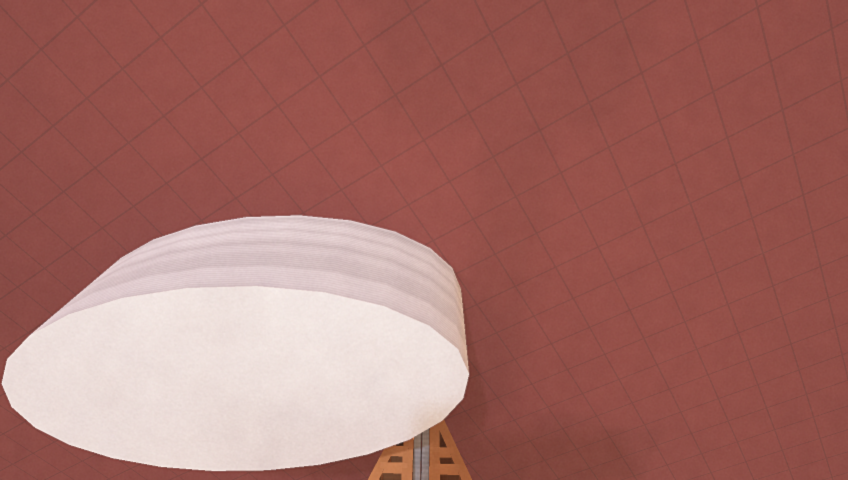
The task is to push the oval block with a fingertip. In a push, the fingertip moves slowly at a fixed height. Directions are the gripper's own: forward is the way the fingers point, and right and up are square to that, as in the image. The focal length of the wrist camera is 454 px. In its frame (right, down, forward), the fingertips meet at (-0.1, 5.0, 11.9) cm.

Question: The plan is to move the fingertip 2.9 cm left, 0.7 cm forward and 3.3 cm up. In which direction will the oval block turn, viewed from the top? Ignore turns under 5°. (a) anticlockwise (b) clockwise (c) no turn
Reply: a
